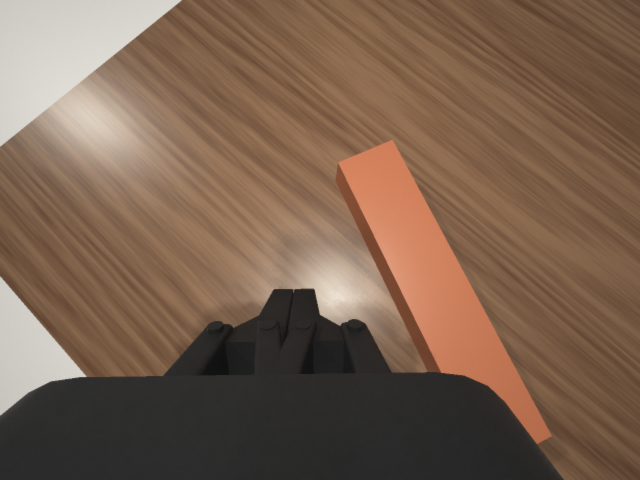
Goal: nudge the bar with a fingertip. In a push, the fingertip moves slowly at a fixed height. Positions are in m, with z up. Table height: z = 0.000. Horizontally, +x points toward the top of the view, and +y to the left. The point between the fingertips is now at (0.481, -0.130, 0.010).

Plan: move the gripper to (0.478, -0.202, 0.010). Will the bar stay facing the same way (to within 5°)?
No

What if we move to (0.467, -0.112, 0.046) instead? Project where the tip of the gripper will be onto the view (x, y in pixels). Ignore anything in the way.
(214, 378)

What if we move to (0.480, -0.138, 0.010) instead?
(314, 316)
